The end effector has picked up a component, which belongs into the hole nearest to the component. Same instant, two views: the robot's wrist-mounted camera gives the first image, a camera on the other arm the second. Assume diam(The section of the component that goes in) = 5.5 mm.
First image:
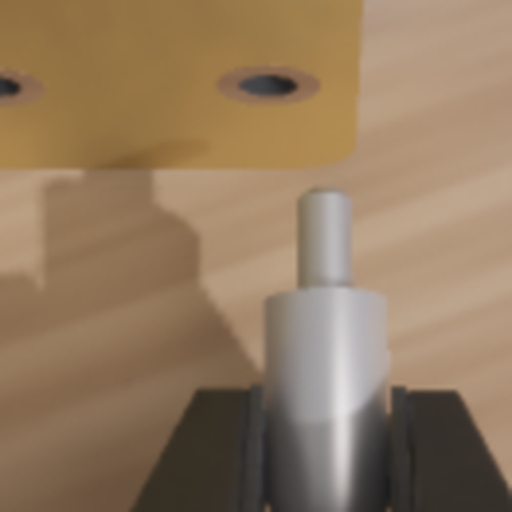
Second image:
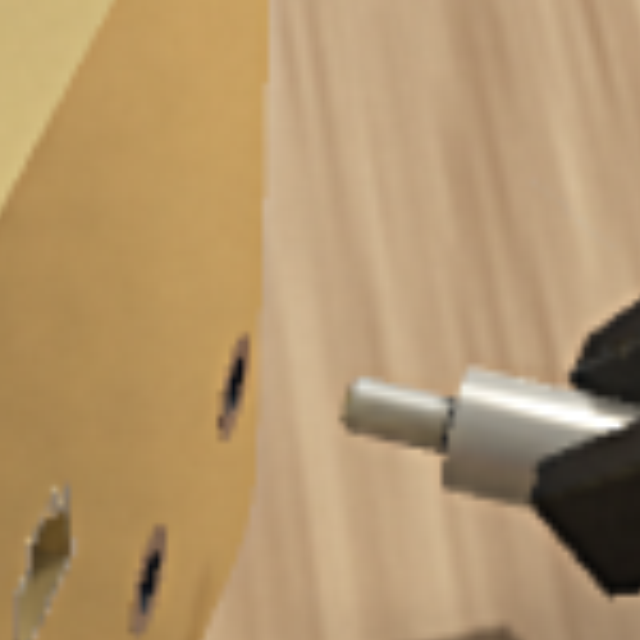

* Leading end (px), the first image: (323, 192)
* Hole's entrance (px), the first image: (268, 85)
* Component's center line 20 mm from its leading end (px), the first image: (326, 392)
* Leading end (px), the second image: (345, 402)
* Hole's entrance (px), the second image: (234, 386)
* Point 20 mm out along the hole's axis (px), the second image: (438, 428)
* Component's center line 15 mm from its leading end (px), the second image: (496, 437)
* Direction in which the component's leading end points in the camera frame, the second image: [-0.96, -0.24, 0.17]
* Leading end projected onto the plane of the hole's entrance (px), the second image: (249, 383)
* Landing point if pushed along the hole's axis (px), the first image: (323, 100)
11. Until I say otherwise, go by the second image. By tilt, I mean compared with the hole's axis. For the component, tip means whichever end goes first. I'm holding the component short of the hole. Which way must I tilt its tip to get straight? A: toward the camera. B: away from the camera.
B
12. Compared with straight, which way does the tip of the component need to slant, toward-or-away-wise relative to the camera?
Away from the camera
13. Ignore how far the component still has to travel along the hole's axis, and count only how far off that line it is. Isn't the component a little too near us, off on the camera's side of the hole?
No
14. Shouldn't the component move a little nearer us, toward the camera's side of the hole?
Yes
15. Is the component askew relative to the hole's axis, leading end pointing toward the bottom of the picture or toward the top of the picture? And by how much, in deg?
Up, 2°
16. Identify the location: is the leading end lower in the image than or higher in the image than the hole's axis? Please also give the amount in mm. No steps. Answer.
Higher, 1 mm
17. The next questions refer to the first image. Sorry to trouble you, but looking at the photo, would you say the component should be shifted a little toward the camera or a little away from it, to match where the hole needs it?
toward
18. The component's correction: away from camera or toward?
Toward the camera.
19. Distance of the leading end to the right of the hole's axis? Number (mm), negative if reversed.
6
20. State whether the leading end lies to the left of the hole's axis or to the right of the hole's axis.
Right
